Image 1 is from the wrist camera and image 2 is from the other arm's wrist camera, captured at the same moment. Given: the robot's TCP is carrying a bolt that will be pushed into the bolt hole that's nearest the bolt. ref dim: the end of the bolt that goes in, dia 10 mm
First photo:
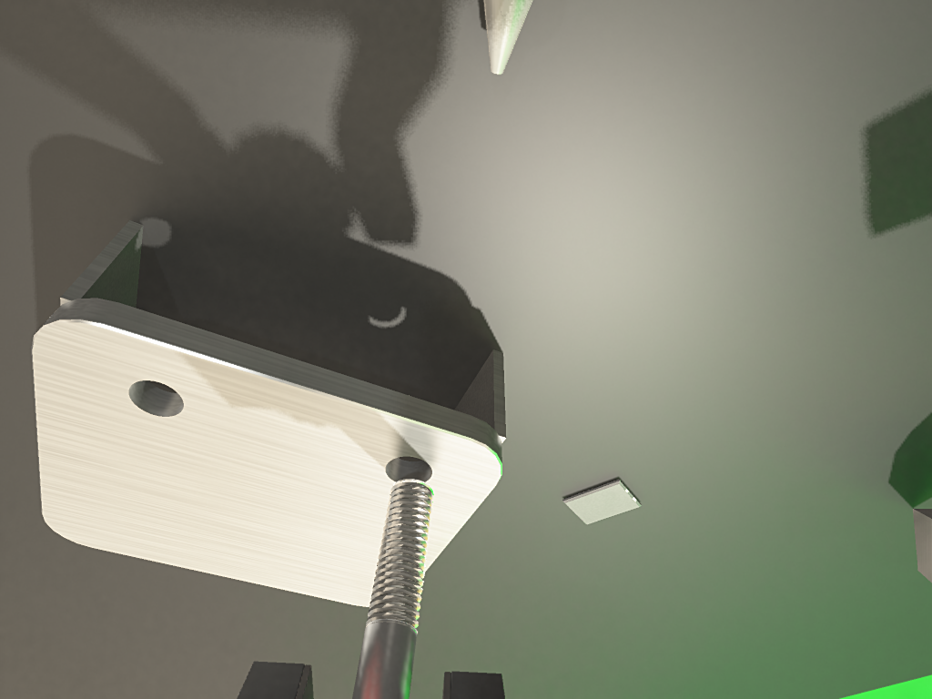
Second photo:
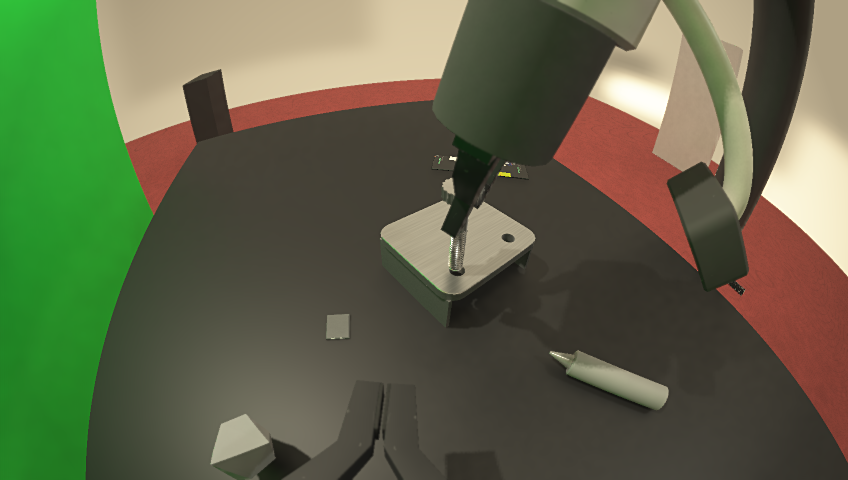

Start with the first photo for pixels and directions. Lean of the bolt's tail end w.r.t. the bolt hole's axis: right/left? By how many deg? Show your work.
Tip at [412, 490]
30 mm back along its center line: [391, 627]
If it were straight, that would be at [398, 626]
The difference has a component of 6.2 px left
At about 5.37 px/mm, that's 6.2 / 5.37 = 1.2 mm
Its tail end leans asin(1.2 / 30) = 2° that way, so its tip points right
Final answer: 2° left
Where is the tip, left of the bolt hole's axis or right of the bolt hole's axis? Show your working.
Tip at [412, 490], bolt hole at [408, 471]
Gap along the axis ≈ 4.3 mm
Pushed straight in, it lands at [414, 474]
Its miss has a component of 6.2 px right
Scale that way ≈ 4.38 px/mm
Offset = 6.2 / 4.38 = 1.4 mm
Final answer: right
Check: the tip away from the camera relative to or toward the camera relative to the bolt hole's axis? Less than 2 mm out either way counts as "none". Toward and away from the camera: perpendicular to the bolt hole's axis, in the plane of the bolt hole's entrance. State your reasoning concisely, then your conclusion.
The first photo: tip at [412, 490], bolt hole at [408, 471]
The second photo: tip at [455, 266], bolt hole at [457, 270]
Let g be the gap along the axis, d the offset away from the first photo's camera, and s the offset to the right in the first photo
s ≈ 1.4 mm
In the first photo it looks 4.1 mm out along the axis: 0.8 g + 0.59 d = 4.1
In the second photo it looks -1.6 mm across the axis (right is positive): -0.91 d - 0.41 s = -1.6
Solving: g = 4.3 mm, d = 1.1 mm
Final answer: none
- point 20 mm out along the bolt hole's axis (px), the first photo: [399, 551]
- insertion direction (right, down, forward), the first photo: [0.02, -0.66, 0.75]
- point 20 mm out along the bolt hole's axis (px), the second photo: [460, 248]
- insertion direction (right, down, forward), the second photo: [-0.03, 0.79, 0.62]
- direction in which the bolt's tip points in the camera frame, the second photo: [-0.03, 0.81, 0.58]
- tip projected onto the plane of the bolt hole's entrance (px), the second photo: [454, 270]
